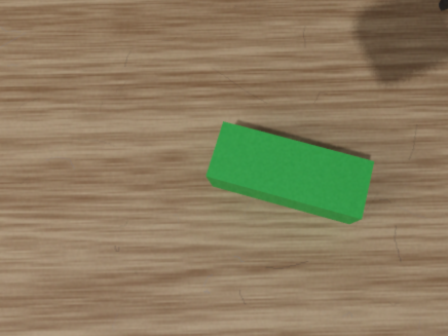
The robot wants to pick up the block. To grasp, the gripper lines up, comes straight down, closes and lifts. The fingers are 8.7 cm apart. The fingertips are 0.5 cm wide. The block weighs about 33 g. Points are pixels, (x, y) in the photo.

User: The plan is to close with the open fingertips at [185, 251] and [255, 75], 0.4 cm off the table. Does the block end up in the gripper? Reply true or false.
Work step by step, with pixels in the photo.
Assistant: Way in: clear.
The fingers overlap it by 2.0 cm from their tips.
Width at the pads: 2.3 cm
Once gripped, the pads press on it head-on.
Weight: about 33 g
Center of mass: [288, 174], 3.1 cm horizontally from the middle of where it's gripped
The pads can hold that.
Answer: true
